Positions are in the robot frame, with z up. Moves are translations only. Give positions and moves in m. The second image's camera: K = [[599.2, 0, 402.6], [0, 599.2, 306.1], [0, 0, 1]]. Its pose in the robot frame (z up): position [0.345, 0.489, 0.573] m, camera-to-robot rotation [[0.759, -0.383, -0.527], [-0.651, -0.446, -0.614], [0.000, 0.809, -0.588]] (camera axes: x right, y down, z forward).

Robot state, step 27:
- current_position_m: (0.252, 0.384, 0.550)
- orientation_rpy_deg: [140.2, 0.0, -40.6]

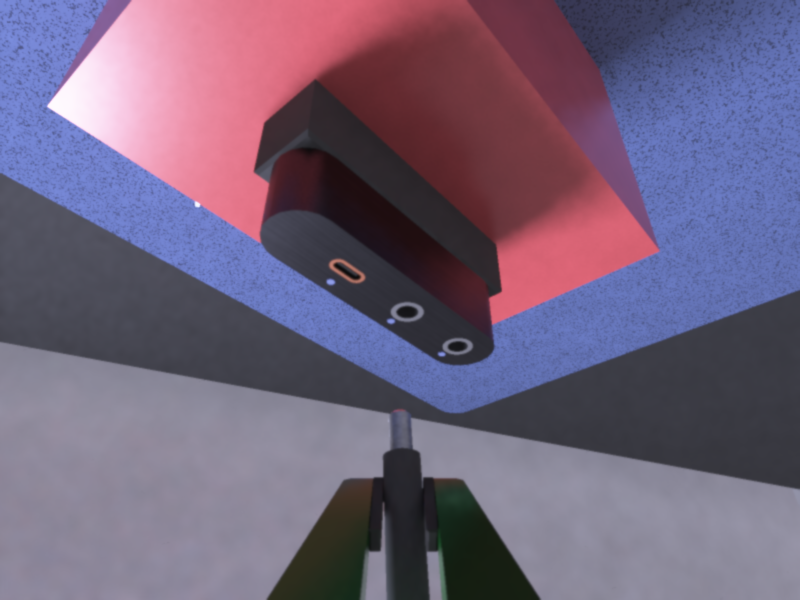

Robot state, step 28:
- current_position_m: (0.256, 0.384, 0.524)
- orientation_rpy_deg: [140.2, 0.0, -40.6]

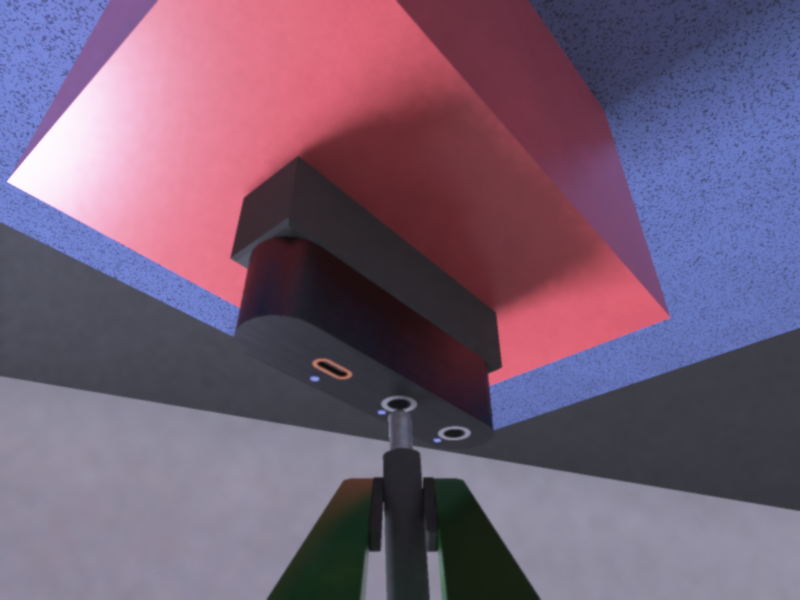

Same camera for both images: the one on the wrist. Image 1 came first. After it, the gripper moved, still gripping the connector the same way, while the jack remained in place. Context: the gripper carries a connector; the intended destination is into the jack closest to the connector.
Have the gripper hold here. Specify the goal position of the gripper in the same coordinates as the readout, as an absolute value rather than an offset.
(0.256, 0.384, 0.524)
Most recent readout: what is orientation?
[140.2, 0.0, -40.6]
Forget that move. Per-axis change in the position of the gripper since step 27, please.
(0.004, 0.000, -0.026)
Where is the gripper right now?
(0.256, 0.384, 0.524)
